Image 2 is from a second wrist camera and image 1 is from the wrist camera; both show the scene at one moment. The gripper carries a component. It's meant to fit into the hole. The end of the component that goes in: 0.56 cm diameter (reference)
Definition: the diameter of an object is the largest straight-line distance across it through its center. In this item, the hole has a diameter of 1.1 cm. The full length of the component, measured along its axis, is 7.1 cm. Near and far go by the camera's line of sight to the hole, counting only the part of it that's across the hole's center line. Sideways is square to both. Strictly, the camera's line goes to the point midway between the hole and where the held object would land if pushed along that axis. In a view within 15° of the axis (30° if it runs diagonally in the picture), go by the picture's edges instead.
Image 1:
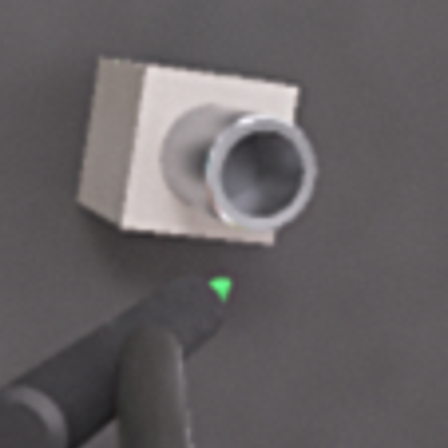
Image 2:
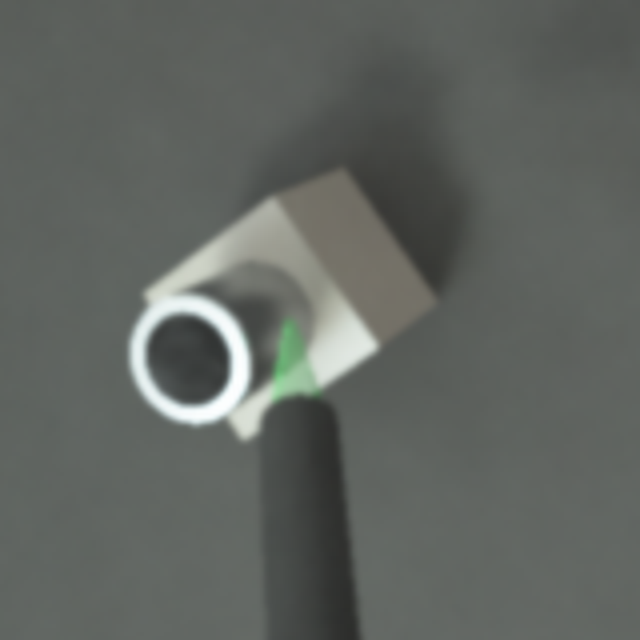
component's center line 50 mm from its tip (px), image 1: [97, 378]
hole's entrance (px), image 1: [262, 174]
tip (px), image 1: [224, 283]
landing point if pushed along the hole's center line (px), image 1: [219, 280]
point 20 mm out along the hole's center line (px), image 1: [326, 195]
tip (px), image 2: [291, 323]
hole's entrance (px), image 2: [188, 360]
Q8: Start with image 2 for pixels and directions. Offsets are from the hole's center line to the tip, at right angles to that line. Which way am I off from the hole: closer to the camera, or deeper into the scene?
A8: Closer to the camera.
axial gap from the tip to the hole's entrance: 2.0 mm
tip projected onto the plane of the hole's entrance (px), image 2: [298, 318]
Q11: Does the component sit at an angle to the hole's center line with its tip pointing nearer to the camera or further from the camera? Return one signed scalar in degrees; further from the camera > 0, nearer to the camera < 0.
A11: 7
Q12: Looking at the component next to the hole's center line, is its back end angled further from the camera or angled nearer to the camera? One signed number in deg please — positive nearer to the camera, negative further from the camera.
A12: 7
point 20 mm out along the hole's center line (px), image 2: [102, 409]
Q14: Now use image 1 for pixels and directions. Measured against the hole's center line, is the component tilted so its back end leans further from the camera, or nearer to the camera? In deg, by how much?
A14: nearer, 30°
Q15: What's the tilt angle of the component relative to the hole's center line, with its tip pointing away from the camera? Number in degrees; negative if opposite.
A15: 30
